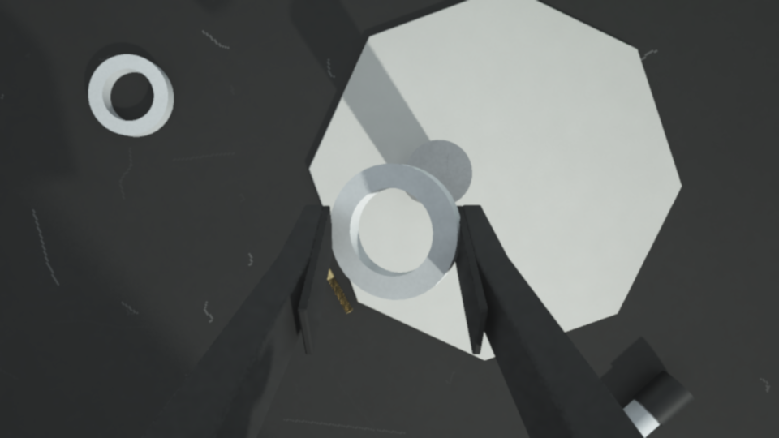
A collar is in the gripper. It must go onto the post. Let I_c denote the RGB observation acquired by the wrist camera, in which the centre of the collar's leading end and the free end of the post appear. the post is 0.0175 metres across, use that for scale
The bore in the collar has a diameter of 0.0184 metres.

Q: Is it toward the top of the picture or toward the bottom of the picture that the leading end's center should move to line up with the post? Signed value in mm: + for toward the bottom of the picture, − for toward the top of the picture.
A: -13.3
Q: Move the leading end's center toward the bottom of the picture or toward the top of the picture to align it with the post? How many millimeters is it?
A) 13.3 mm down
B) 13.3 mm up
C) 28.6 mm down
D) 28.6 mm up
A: B
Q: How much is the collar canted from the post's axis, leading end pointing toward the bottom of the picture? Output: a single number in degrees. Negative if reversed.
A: -2
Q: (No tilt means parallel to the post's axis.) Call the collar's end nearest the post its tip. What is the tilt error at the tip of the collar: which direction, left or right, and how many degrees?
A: Right, 21°
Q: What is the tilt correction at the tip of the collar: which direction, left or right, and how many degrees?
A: Left, 21°
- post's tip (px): (439, 173)
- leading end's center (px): (397, 230)
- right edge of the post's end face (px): (472, 173)
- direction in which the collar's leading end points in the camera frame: [0.36, -0.08, 0.93]
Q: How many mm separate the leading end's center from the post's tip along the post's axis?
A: Hard to tell when looking along the axis: about 14 to 26 mm. A look from the side would settle it.
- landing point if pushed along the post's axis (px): (396, 223)
